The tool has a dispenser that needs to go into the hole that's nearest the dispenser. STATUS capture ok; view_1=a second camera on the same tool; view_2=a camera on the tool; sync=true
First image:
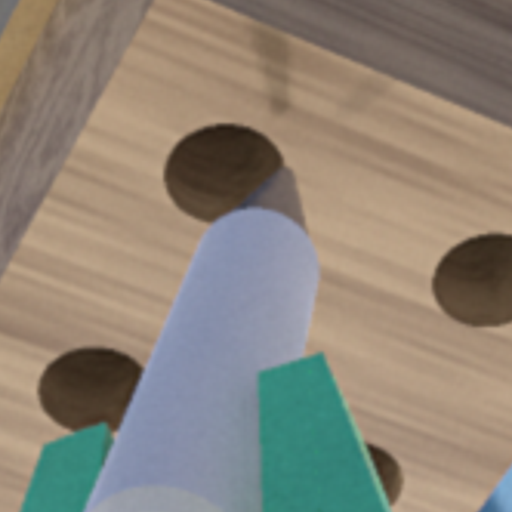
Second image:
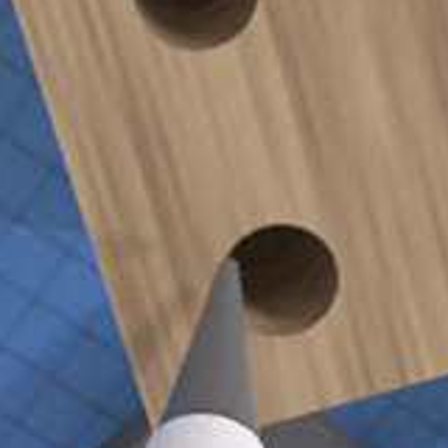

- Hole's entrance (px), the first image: (224, 174)
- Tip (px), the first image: (285, 176)
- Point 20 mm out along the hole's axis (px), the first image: (233, 310)
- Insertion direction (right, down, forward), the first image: [-0.02, -0.46, 0.89]
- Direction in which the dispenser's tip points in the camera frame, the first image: [0.13, -0.15, 0.98]
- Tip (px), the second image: (228, 265)
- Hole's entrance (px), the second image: (279, 281)
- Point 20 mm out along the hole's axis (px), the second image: (301, 355)
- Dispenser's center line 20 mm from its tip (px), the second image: (211, 407)
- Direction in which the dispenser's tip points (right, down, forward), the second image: [0.10, -0.64, 0.77]
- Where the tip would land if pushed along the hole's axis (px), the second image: (226, 255)
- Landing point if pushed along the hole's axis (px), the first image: (283, 156)
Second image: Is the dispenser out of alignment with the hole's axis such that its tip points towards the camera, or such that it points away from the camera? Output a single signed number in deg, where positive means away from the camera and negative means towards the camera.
-17.1
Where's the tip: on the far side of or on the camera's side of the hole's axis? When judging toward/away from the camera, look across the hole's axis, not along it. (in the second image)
Camera's side
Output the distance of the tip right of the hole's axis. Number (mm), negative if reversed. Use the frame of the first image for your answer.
5.7
